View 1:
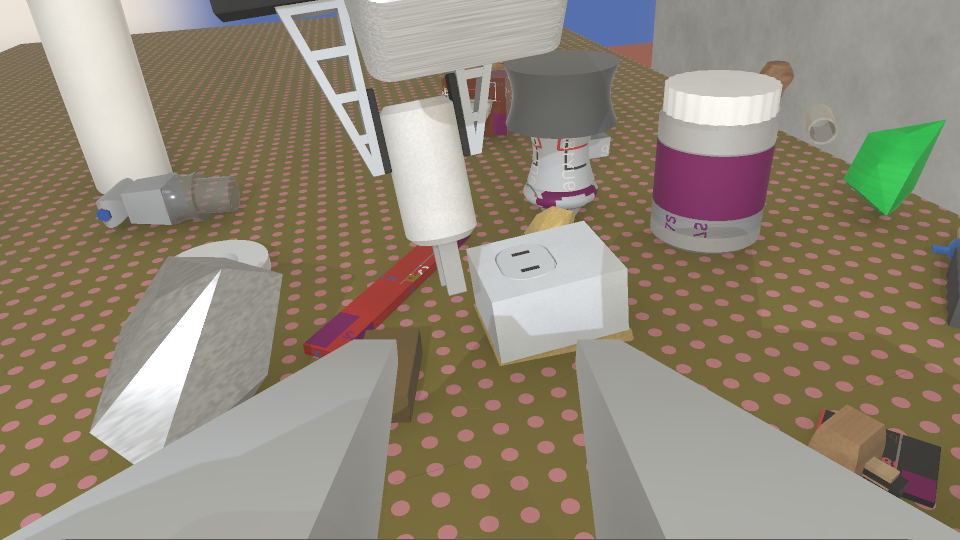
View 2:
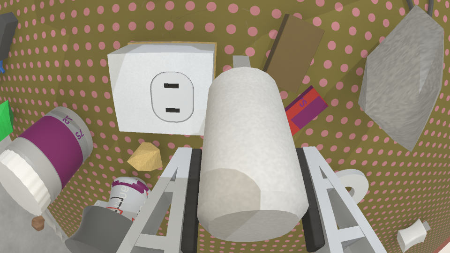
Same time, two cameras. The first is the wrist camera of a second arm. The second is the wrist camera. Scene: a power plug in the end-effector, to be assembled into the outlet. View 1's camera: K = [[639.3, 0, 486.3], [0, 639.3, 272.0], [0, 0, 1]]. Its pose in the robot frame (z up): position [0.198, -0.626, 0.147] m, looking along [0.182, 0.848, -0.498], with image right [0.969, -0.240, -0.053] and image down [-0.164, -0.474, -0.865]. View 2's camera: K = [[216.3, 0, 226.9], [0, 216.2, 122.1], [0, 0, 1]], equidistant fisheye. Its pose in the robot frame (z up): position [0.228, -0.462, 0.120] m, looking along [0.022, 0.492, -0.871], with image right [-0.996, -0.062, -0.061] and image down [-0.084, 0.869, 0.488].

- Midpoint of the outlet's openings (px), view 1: (525, 260)
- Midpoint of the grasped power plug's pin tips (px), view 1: (453, 288)
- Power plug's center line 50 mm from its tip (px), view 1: (422, 145)
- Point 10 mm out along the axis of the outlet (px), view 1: (522, 237)
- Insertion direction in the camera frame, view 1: [0.14, 0.85, 0.51]
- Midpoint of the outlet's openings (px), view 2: (172, 98)
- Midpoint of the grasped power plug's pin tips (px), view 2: (240, 70)
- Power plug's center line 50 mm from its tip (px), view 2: (249, 175)
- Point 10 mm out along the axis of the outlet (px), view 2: (167, 107)
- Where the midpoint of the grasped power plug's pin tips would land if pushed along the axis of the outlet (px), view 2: (239, 66)
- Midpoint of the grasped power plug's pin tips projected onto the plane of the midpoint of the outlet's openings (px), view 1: (456, 303)

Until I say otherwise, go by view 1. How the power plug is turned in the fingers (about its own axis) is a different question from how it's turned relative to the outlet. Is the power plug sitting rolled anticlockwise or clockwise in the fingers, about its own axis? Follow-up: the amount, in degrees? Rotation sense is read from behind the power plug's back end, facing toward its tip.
0°

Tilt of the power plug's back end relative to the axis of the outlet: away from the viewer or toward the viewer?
Away

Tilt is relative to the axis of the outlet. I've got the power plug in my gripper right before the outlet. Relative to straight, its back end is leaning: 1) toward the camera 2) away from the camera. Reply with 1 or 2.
2

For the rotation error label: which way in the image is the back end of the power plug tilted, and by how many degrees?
Left, 2°

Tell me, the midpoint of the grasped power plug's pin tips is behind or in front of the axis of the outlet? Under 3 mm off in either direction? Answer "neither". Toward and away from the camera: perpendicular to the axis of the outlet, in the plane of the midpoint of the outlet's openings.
In front

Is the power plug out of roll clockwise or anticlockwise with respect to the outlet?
Anticlockwise
